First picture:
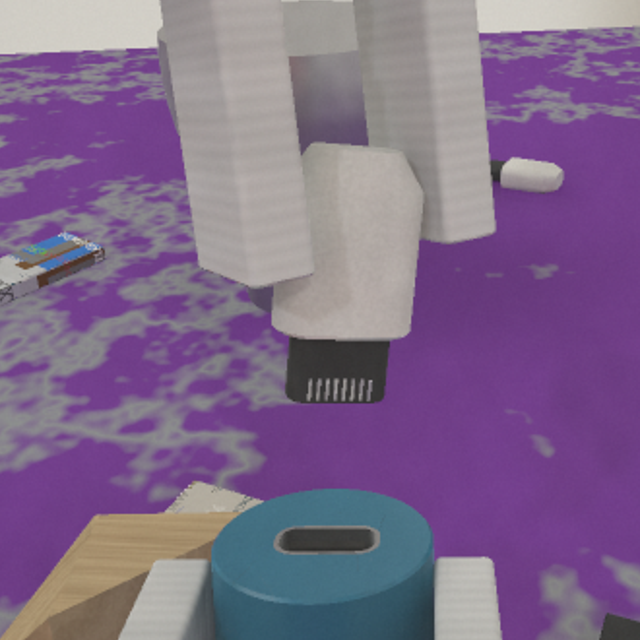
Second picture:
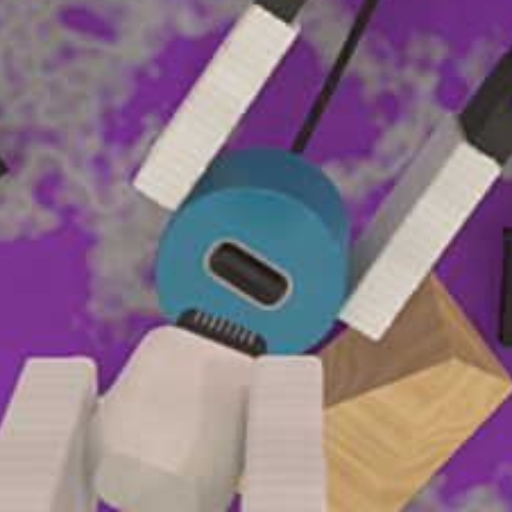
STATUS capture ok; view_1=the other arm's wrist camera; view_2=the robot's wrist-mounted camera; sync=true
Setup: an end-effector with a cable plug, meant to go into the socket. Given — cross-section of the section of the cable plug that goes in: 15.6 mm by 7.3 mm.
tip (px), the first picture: x=334, y=395
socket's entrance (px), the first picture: x=327, y=539
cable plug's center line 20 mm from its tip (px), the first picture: x=345, y=273
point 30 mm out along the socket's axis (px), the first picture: x=321, y=366
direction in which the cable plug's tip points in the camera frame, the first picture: [-0.10, 0.98, 0.18]
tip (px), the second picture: x=221, y=339
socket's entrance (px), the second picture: x=248, y=274
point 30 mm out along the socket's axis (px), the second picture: x=224, y=366
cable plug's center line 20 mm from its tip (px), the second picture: x=187, y=406
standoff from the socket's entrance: 25.6 mm
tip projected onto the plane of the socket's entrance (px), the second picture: x=242, y=264
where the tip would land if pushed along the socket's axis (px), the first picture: x=339, y=543
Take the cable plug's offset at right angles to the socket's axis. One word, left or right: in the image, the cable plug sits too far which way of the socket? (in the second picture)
left
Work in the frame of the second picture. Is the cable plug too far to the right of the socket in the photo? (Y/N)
N
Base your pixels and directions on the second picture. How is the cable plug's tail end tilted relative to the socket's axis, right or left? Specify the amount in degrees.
6 degrees left
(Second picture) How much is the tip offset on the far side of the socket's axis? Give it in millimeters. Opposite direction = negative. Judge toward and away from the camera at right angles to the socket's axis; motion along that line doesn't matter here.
-1.7
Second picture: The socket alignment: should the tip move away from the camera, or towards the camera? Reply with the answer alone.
away
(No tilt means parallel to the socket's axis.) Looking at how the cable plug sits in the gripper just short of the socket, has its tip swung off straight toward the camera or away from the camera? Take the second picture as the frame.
Its tip has swung 2° away from the camera.
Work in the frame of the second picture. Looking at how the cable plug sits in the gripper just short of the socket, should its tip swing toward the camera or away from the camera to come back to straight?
Its tip should swing 2° toward the camera.
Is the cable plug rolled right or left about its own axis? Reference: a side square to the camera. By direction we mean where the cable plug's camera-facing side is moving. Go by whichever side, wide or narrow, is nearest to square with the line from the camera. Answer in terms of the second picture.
left
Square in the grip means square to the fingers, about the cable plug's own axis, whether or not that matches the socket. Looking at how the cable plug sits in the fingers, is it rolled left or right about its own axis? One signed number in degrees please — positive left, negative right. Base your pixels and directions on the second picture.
-19
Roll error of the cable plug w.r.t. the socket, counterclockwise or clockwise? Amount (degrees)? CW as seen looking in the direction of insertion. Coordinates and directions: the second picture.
15 degrees counterclockwise
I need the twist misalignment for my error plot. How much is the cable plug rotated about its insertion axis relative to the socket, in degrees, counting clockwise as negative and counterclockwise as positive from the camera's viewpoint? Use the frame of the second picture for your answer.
15°
